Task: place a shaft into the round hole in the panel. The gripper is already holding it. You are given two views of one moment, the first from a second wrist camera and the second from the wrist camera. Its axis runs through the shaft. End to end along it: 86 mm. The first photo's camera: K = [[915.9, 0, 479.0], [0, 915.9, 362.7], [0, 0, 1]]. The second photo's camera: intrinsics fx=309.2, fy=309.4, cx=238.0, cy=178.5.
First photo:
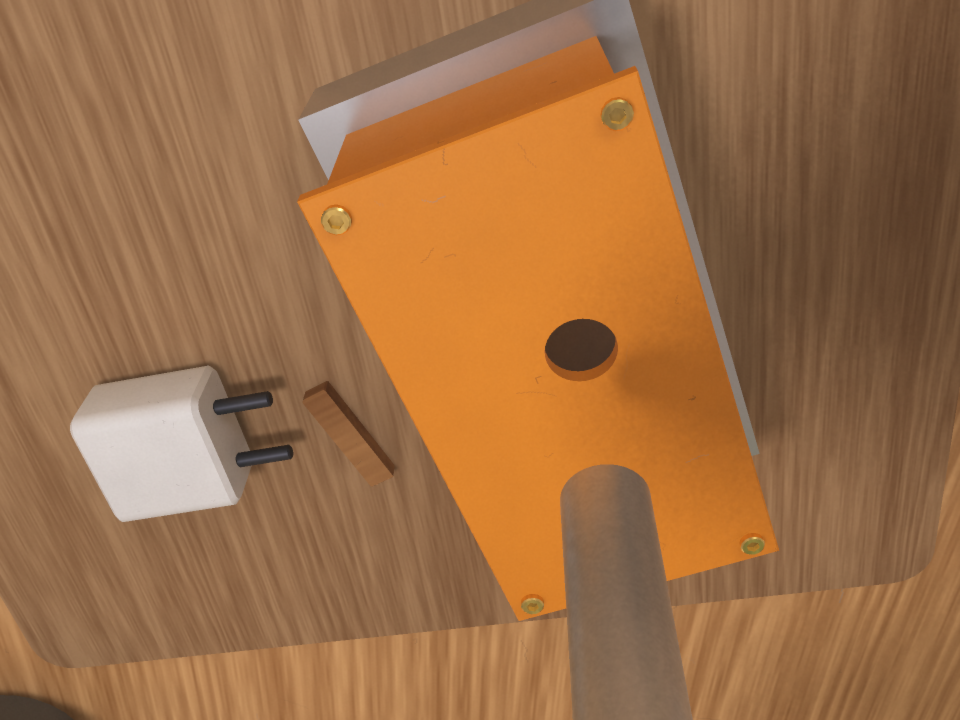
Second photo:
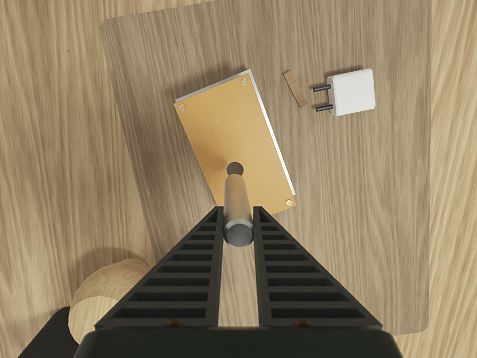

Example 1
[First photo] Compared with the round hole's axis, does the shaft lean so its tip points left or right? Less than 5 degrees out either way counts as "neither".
neither
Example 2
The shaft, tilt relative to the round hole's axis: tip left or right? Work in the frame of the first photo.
Right
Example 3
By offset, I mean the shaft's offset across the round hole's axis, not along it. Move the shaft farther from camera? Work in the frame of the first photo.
No
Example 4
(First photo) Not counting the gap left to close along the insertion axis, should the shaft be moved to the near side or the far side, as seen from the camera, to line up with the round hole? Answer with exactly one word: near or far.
near
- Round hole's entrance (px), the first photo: (581, 350)
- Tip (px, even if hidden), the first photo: (604, 493)
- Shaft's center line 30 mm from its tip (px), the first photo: (622, 638)
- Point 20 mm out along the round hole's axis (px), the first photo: (591, 407)
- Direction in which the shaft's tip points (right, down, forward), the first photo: [0.04, -0.53, 0.85]
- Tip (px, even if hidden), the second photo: (234, 183)
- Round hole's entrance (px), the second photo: (235, 170)
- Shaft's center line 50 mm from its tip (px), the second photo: (236, 207)
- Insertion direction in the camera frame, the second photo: [0.00, -0.26, 0.97]
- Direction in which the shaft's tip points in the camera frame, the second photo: [-0.04, -0.26, 0.97]
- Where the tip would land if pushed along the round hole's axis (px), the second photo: (235, 169)
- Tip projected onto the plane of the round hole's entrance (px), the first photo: (579, 354)
